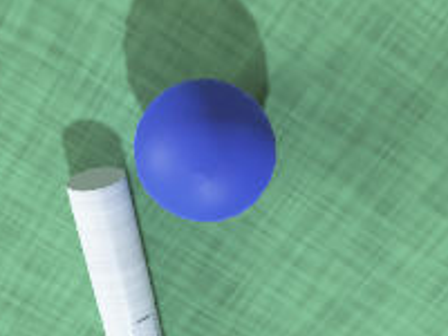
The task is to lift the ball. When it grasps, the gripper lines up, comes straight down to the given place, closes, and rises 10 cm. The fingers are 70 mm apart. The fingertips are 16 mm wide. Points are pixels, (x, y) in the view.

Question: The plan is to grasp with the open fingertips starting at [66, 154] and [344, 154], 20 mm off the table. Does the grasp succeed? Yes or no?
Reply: Yes
